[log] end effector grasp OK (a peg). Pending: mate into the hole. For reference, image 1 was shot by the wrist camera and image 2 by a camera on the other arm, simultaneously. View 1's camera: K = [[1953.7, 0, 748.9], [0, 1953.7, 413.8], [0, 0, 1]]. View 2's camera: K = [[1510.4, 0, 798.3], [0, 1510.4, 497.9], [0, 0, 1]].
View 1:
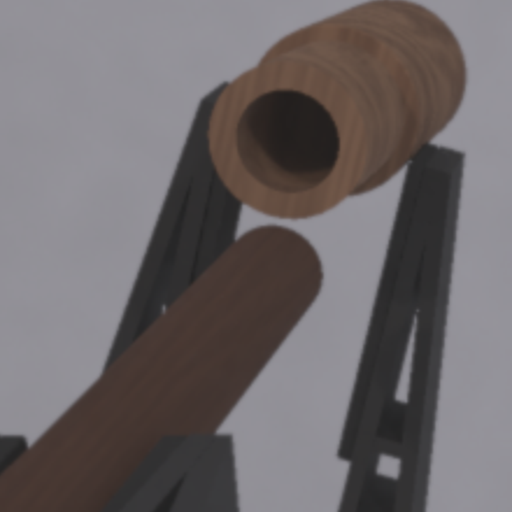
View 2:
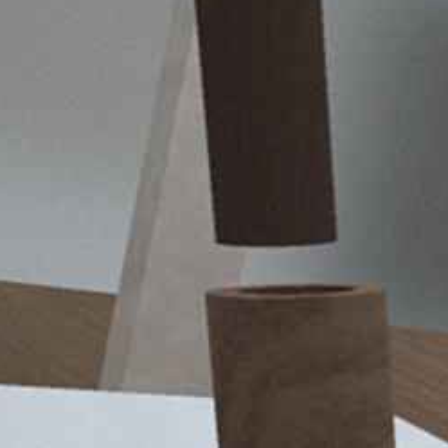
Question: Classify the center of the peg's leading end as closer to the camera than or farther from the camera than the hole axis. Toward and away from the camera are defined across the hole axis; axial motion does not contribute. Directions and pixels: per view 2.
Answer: Closer
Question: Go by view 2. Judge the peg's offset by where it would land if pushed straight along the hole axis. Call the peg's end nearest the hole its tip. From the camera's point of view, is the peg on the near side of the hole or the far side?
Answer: The near side.
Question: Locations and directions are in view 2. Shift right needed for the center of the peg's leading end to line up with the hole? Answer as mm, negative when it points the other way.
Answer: 1
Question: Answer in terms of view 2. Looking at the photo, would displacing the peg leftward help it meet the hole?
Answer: No
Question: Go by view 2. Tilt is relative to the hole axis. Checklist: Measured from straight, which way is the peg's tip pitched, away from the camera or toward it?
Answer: The tip is pitched 3° away from the camera.
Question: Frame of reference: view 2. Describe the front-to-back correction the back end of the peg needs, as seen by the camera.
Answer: Leaning away from the camera
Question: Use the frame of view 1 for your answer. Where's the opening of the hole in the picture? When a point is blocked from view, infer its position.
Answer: [287, 141]
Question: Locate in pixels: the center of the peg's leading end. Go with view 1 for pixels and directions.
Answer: [274, 272]
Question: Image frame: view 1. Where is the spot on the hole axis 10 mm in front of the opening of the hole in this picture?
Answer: [261, 159]
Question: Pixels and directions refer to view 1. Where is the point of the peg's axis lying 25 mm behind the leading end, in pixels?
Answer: [199, 358]
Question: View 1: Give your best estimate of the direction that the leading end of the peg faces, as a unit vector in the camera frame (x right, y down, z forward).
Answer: [-0.01, -0.33, 0.95]
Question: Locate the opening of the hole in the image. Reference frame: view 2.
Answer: [297, 290]
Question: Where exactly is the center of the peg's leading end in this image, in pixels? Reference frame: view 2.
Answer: [277, 241]
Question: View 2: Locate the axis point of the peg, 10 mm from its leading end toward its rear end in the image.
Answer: [266, 97]
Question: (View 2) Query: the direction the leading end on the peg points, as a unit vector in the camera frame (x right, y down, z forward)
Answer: [-0.01, 0.96, 0.26]
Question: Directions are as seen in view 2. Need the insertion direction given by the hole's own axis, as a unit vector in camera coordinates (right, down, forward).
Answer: [0.00, 0.98, 0.22]
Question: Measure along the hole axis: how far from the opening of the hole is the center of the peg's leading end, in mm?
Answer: 4 mm
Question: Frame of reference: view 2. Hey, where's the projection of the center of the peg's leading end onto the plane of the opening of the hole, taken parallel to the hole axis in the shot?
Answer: [281, 302]
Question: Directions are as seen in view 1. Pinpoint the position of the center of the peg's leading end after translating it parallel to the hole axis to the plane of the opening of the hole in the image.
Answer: [285, 261]
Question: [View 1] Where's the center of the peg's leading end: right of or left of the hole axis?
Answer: Left
